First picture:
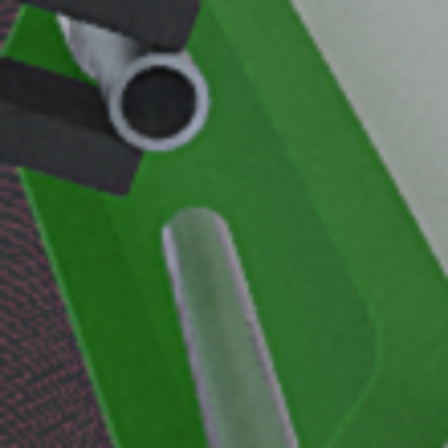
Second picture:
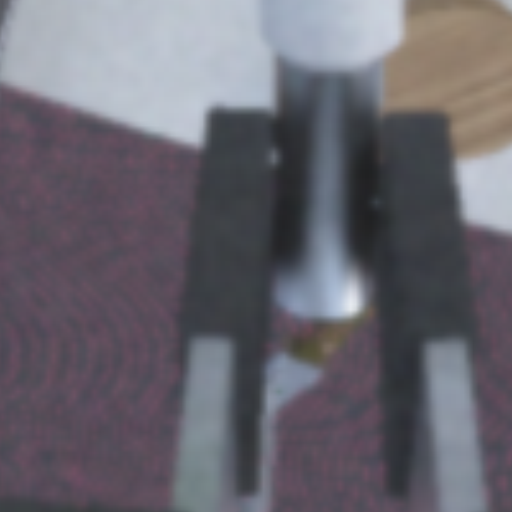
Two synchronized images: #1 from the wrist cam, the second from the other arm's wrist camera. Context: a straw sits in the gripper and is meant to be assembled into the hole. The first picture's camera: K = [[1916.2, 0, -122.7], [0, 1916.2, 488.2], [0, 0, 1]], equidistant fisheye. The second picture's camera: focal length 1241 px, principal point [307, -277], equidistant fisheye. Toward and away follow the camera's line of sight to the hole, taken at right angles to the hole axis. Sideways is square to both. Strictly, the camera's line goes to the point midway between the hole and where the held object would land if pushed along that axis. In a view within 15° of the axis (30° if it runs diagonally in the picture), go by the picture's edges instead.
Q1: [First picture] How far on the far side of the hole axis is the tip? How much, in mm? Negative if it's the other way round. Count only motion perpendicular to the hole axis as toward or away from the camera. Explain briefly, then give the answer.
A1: The first picture: tip at [195, 239], hole at [159, 102]
The second picture: tip at [248, 371], hole at [322, 286]
Let g be the gap along the axis, d the offset away from the first picture's camera, and s the offset to the right in the first picture
s ≈ -2.7 mm
In the first picture it looks 14.5 mm out along the axis: 0.31 g + 0.95 d + 0.02 s = 14.5
In the second picture it looks 11.2 mm out along the axis: 0.78 g - 0.44 d - 0.45 s = 11.2
Solving: g = 18.1 mm, d = 9.4 mm
Answer: 9.4
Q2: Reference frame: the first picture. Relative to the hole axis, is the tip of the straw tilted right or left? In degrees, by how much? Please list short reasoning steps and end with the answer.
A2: Tip at [195, 239]
30 mm back along its center line: [229, 360]
If it were straight, that would be at [245, 353]
The difference has a component of 17.5 px left
At about 11.02 px/mm, that's 17.5 / 11.02 = 1.6 mm
Its back end leans asin(1.6 / 30) = 3° that way, so its tip points right
Answer: 3° right
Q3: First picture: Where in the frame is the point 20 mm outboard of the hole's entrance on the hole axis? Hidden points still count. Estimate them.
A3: [186, 156]
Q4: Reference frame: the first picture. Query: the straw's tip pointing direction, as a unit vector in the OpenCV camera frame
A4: [0.05, -0.48, 0.88]
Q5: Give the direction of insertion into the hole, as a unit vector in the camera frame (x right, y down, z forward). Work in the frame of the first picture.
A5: [0.00, -0.46, 0.89]
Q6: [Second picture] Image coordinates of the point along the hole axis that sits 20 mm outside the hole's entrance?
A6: [318, 410]
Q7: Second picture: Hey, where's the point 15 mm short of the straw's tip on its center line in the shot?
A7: [245, 455]
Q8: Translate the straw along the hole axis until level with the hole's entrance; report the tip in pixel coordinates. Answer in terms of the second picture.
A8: [247, 259]
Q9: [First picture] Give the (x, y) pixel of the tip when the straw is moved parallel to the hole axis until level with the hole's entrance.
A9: [171, 184]
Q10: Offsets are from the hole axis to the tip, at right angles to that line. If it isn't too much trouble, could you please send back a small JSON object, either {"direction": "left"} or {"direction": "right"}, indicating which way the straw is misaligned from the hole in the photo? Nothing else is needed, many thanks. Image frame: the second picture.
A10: {"direction": "left"}
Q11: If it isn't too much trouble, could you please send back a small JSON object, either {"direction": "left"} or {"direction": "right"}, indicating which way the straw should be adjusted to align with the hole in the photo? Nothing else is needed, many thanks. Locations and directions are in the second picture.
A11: {"direction": "right"}
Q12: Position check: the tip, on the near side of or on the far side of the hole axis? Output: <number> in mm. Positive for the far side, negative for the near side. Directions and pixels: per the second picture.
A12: 4.9
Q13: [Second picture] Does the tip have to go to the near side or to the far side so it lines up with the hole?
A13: Near side
